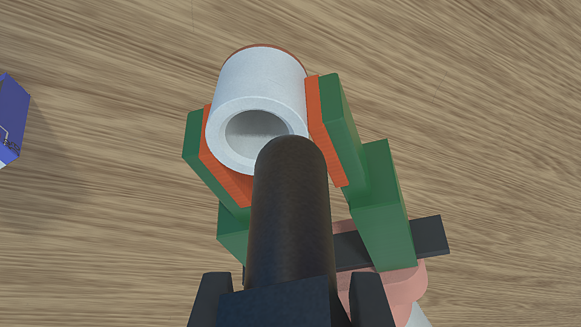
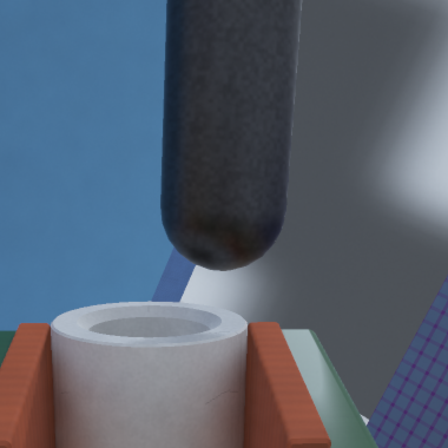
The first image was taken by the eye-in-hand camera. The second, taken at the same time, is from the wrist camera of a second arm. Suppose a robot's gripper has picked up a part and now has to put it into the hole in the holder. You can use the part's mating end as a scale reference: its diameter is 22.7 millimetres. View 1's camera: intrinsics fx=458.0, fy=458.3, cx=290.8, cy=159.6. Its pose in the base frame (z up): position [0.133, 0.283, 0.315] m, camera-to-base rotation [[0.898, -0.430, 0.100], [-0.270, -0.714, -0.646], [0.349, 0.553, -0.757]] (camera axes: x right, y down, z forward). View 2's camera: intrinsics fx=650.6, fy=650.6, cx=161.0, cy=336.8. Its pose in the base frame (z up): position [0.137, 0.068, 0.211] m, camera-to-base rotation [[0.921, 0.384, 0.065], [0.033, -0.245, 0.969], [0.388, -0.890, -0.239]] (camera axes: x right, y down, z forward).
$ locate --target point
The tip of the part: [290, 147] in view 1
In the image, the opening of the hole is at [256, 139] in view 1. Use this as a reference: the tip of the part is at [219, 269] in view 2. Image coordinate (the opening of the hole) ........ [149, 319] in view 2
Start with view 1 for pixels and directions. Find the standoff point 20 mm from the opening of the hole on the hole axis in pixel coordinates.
[251, 179]
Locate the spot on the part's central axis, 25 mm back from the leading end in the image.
[290, 203]
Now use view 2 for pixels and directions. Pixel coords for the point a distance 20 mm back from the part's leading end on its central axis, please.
[225, 157]
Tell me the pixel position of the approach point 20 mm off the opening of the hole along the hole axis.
[148, 211]
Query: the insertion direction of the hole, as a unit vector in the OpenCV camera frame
[0.00, 0.97, 0.25]
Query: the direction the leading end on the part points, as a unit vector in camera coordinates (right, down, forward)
[-0.03, 0.97, 0.24]
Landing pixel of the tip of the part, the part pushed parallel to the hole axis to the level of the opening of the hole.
[218, 318]
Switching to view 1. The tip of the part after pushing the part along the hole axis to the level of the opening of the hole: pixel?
[291, 129]
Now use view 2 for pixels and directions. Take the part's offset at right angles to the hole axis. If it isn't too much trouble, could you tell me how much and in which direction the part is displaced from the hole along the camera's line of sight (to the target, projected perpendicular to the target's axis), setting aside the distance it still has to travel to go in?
1.3 mm away from the camera
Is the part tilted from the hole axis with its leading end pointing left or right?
left
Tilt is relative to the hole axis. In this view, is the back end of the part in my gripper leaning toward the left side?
No
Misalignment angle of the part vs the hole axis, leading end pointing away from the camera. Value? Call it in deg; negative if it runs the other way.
-1
